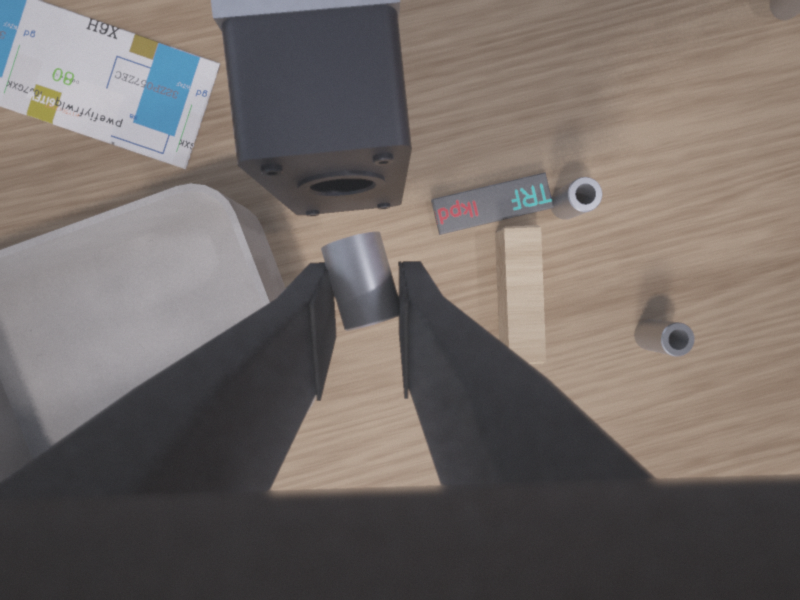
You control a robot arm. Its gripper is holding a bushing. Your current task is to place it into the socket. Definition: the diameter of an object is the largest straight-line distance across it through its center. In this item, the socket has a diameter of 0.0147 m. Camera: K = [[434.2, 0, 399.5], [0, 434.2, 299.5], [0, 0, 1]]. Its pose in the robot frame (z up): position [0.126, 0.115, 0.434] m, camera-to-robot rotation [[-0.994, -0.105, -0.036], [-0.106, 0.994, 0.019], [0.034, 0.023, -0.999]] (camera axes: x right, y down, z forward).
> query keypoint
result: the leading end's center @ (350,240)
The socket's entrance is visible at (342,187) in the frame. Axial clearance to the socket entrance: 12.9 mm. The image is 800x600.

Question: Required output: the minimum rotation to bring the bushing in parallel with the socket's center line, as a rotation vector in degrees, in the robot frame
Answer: [0, 0, -10]
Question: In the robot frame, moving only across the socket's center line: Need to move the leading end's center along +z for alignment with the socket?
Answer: No
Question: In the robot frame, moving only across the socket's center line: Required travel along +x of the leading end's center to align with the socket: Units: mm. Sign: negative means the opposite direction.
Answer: 1
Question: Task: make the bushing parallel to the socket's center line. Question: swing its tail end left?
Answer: Yes
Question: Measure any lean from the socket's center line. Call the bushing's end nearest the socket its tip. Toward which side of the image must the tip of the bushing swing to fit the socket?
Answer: Right
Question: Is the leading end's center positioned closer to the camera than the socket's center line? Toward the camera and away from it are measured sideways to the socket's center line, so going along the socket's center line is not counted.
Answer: Yes
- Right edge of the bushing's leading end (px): (380,232)
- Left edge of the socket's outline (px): (310,190)
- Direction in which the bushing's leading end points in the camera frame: [-0.28, -0.96, -0.03]
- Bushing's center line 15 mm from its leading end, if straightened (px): (358,308)
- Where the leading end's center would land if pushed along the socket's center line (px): (344,182)
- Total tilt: 9.9 deg
